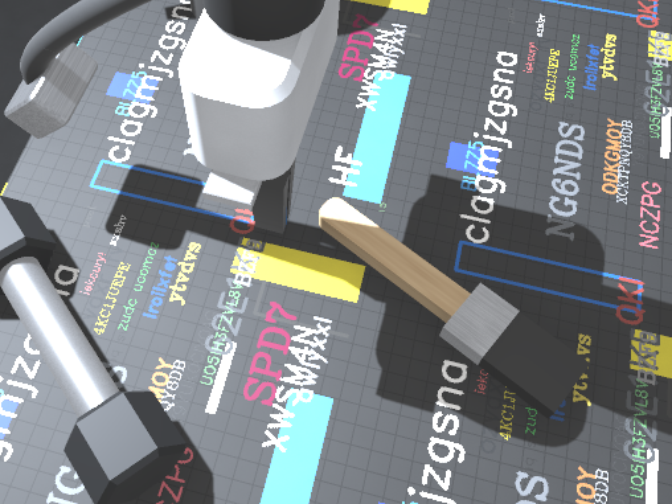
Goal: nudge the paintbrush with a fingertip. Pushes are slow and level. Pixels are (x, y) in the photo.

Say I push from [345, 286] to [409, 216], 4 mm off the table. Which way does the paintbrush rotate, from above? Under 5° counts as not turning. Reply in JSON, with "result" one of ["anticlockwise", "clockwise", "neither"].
{"result": "clockwise"}
